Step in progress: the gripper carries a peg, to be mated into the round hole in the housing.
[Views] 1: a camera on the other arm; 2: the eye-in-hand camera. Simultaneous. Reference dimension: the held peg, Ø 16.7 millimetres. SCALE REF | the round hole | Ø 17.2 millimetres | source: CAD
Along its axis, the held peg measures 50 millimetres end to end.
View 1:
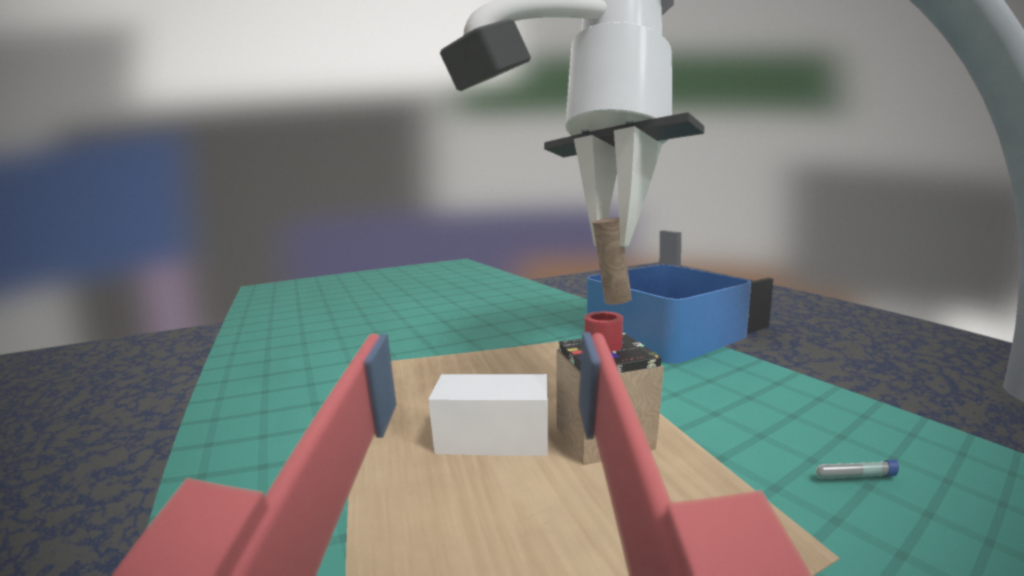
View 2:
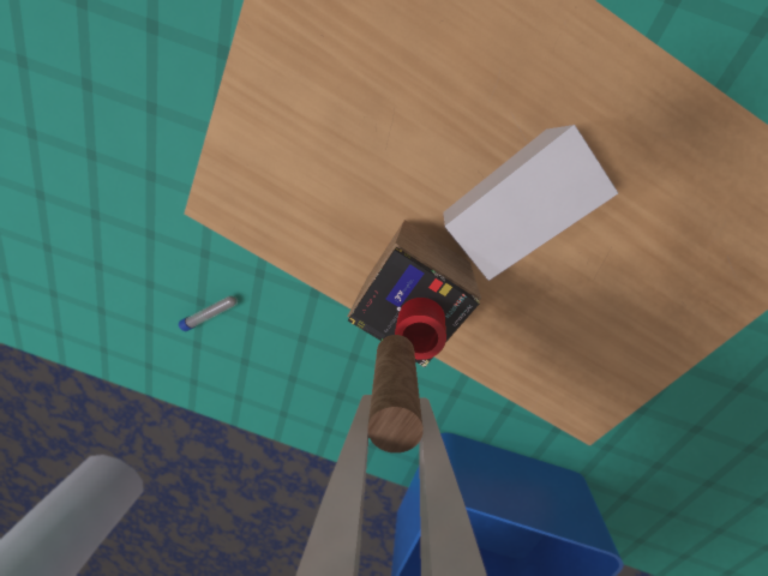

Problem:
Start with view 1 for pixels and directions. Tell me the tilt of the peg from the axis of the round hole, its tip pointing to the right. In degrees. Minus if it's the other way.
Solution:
9
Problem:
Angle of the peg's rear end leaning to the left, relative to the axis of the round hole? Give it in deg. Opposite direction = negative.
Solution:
9
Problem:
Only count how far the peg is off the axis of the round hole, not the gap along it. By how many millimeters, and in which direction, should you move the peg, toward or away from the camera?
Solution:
5.4 mm away from the camera
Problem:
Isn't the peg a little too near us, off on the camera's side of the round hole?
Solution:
Yes
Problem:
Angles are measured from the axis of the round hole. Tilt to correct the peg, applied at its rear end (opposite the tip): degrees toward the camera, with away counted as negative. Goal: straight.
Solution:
-2°
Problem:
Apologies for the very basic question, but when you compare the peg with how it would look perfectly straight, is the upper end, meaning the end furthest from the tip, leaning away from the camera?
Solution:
No
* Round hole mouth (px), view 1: [603, 316]
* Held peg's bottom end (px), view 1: [618, 300]
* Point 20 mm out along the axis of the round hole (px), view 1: [603, 285]
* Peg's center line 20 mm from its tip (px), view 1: [613, 268]
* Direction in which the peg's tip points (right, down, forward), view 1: [0.19, 0.96, 0.22]
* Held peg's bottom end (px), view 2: [395, 351]
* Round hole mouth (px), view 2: [420, 338]
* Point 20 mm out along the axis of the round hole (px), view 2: [418, 363]
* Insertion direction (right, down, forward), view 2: [0.14, -0.39, 0.91]
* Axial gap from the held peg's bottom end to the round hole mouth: 12.4 mm
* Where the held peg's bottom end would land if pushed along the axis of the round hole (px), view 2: [398, 337]
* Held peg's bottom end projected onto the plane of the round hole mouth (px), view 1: [617, 319]
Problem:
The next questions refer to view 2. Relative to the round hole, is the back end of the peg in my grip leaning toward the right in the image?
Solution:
Yes
